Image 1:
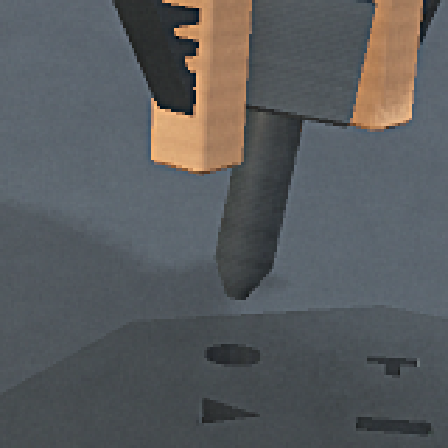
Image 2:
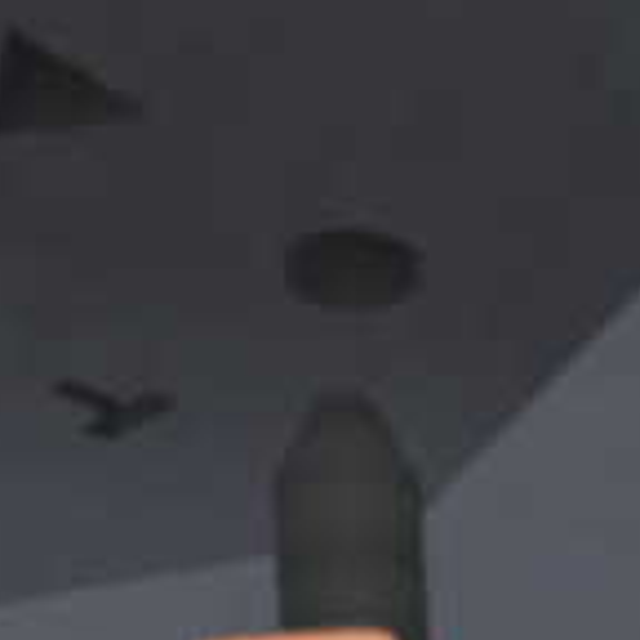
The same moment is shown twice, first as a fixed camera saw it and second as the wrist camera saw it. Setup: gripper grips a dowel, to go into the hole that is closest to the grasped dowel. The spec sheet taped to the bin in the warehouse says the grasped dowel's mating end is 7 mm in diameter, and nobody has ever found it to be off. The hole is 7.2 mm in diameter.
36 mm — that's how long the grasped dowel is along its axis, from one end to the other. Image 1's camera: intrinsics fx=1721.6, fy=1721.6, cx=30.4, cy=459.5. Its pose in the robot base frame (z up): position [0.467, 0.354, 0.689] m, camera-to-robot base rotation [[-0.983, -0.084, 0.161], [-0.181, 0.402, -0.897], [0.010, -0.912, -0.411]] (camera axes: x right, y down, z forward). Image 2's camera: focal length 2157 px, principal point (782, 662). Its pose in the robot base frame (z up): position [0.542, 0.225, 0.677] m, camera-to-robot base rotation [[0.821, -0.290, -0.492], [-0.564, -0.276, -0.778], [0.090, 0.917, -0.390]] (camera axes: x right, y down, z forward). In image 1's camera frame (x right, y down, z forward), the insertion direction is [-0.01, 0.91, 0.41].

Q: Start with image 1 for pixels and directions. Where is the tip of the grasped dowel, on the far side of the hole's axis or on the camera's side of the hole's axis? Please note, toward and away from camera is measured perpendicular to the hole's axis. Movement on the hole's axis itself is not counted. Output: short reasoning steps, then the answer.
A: Image 1: leading end at (236, 297), hole at (233, 355)
Image 2: leading end at (341, 396), hole at (352, 271)
Let g be the gap along the axis, d the offset away from image 1's camera, and s the offset to the right in image 1
s ≈ -0.1 mm
In image 1 it looks 6.7 mm out along the axis: 0.94 g + 0.35 d = 6.7
In image 2 it looks -0.6 mm across the axis (right is positive): 0.74 d - 0.68 s = -0.6
Solving: g = 7.5 mm, d = -0.9 mm
So: Camera's side
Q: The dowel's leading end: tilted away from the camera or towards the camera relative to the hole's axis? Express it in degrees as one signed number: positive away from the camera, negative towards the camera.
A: -11
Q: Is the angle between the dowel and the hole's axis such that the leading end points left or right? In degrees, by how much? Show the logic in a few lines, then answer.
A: Leading end at (236, 297)
30 mm back along its center line: (289, 39)
If it were straight, that would be at (252, 39)
The difference has a component of 37.6 px right
At about 9.0 px/mm, that's 37.6 / 9.0 = 4.2 mm
Its rear end leans asin(4.2 / 30) = 8° that way, so its leading end points left
So: 8 deg left
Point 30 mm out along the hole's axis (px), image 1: (248, 106)
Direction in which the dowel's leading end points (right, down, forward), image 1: [-0.17, 0.95, 0.25]
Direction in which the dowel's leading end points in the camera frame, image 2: [-0.09, -0.98, 0.17]
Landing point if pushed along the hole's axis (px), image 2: (340, 263)
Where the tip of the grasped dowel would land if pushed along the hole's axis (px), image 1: (232, 357)
